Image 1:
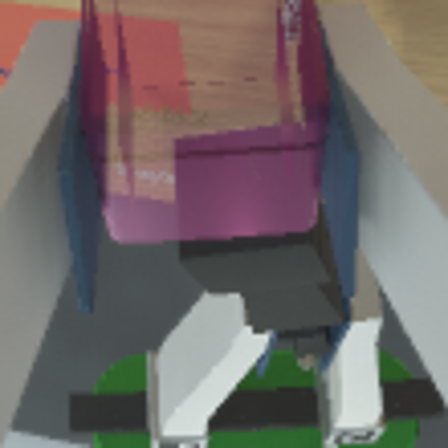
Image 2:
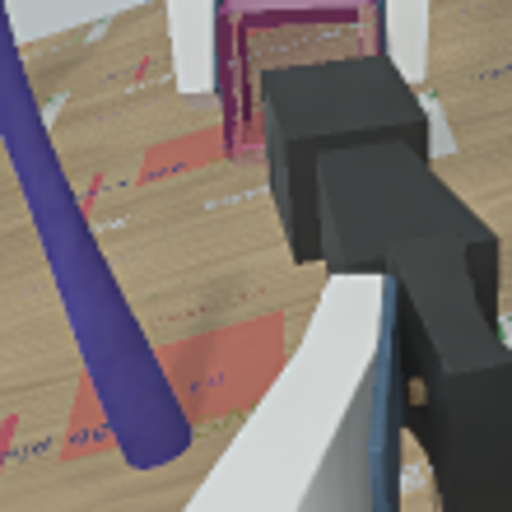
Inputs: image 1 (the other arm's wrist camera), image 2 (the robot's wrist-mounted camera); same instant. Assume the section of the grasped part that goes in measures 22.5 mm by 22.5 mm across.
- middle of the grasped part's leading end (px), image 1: (239, 190)
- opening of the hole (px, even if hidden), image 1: (207, 148)
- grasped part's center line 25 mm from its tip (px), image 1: (264, 229)
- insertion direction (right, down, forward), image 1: [0.00, -0.64, -0.77]
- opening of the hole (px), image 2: (300, 87)
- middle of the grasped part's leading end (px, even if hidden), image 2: (326, 118)
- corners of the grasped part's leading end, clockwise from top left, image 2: (261, 70), (384, 54), (386, 162), (270, 180)
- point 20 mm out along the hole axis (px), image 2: (298, 122)
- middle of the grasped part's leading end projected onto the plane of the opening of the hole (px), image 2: (326, 89)
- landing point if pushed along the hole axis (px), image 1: (238, 141)
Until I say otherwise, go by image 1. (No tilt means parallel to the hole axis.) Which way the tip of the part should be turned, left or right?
It should be turned to the right.
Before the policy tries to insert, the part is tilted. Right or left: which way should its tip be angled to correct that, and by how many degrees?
Right, 11 degrees
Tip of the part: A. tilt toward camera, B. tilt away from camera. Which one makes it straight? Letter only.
B
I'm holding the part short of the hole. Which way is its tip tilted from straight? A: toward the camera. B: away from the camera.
A
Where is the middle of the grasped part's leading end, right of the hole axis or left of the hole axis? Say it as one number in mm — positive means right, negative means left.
4.7
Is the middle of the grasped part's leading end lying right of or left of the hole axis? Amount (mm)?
4.7 mm right
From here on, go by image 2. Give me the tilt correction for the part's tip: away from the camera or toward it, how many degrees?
Away from the camera, 7°
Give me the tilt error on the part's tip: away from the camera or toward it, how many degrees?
Toward the camera, 7°
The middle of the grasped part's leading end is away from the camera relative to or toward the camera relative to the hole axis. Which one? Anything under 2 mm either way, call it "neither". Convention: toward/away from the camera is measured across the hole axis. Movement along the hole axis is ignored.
neither
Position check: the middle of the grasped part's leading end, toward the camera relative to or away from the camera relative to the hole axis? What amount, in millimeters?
0.3 mm away
